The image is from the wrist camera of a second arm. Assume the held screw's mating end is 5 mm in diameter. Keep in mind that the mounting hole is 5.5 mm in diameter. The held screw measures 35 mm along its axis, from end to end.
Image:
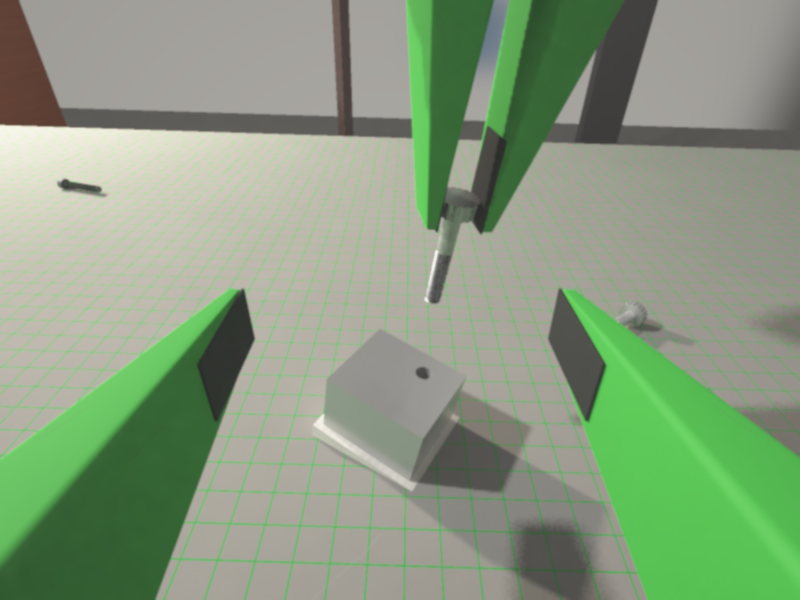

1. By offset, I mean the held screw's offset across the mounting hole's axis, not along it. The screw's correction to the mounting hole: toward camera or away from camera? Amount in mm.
Toward camera, 7.3 mm.
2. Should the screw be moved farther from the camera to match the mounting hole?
No
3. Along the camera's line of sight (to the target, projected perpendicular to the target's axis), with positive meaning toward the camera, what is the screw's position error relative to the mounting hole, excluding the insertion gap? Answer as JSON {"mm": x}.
{"mm": -7.3}
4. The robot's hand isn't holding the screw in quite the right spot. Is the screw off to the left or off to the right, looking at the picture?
It's off to the left.
